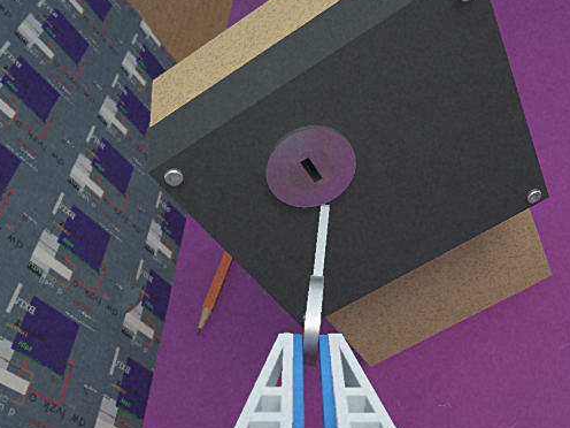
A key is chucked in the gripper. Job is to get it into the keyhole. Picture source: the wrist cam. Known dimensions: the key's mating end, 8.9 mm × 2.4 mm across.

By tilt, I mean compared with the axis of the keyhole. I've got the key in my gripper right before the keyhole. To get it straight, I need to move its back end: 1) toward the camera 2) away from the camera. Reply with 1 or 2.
1
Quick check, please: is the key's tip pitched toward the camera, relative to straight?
Yes
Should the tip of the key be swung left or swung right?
It should be swung left.
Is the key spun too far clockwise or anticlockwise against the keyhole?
clockwise
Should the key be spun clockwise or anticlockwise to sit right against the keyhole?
anticlockwise
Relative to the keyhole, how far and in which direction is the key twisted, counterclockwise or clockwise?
It's twisted 30° clockwise.
